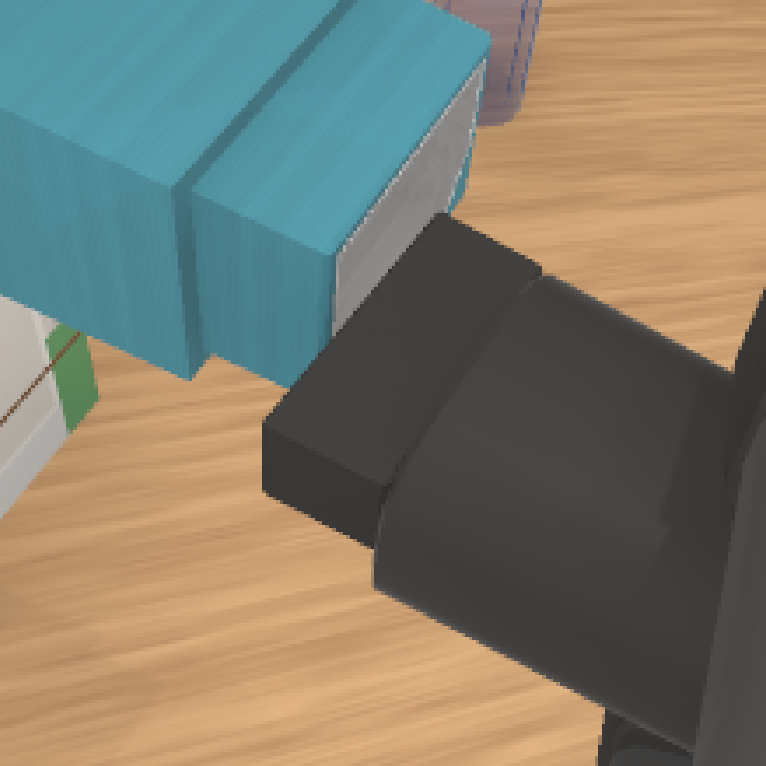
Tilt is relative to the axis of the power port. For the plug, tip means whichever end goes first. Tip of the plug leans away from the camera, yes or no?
Yes
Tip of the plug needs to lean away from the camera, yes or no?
No
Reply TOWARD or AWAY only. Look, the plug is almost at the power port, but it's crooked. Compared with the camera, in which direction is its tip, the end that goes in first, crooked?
AWAY
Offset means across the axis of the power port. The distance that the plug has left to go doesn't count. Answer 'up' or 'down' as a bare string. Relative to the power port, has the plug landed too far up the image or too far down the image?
down
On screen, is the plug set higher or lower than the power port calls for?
lower
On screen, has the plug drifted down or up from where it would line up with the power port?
Down
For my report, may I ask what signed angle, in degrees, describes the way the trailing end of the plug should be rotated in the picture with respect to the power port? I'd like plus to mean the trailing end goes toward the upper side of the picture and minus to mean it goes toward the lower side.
+3°
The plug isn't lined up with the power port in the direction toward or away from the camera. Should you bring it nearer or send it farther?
Farther
